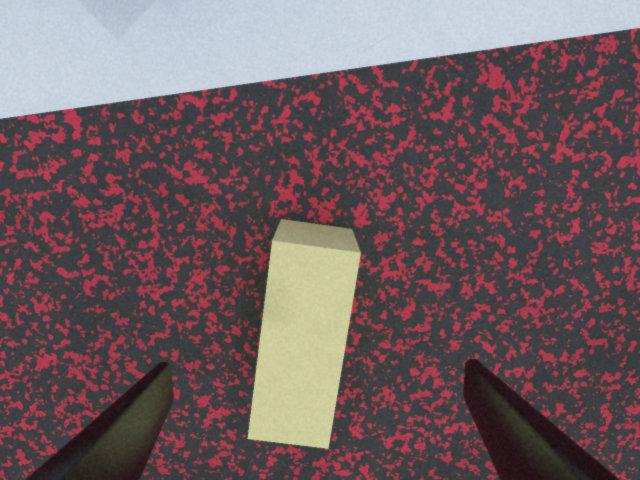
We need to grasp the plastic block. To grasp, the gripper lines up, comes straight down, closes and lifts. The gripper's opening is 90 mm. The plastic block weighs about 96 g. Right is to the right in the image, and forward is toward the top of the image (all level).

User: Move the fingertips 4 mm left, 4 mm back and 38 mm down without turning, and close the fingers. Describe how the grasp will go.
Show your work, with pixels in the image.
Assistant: Open fingertips: [191, 339] and [423, 337]
Their height above the table: 34 mm
Way in: clear.
The fingers overlap it by 9 mm from their tips.
Width at the pads: 33 mm
Once gripped, the pads press on it about 5° from head-on.
Weight: about 96 g
Center of mass: [303, 326], 0 mm horizontally from the middle of where it's gripped
The pads can hold that.
Answer: It's held firmly, and lifts cleanly.

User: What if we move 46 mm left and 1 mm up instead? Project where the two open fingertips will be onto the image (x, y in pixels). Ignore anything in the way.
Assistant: [19, 384] and [315, 381]

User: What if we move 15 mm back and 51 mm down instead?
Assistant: [210, 352] and [425, 350]

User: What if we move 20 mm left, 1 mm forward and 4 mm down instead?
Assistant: [111, 372] and [396, 369]

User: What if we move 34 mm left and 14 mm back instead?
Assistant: [65, 422] and [352, 419]

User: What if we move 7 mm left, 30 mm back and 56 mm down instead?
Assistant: [197, 378] and [404, 376]

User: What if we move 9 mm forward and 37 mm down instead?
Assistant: [199, 310] and [436, 308]

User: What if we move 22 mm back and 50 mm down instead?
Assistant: [210, 369] and [425, 366]

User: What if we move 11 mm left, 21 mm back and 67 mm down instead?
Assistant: [195, 347] and [393, 345]
